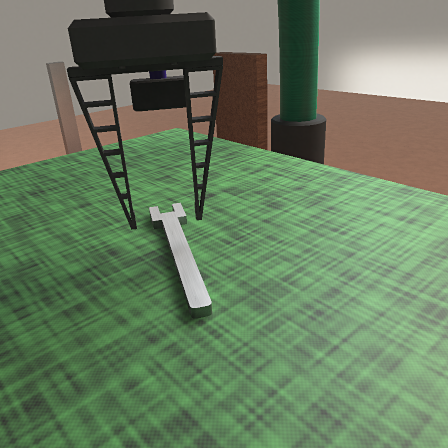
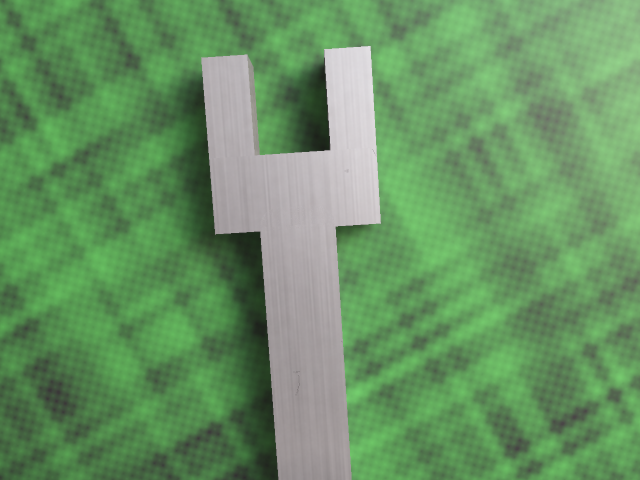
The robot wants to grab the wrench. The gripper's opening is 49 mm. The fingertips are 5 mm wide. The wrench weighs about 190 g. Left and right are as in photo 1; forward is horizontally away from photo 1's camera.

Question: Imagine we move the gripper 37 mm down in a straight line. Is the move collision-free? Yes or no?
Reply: No
